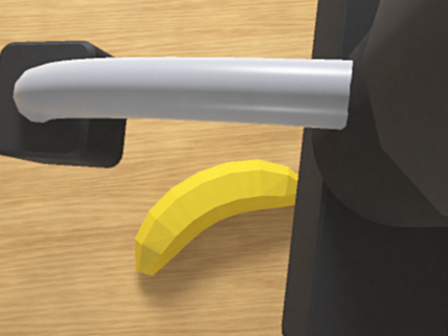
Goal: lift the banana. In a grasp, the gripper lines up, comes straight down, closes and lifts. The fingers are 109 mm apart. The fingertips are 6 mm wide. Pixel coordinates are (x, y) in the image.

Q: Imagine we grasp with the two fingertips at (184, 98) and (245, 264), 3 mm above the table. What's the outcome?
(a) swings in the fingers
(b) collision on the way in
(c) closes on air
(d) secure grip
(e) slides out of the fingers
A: d
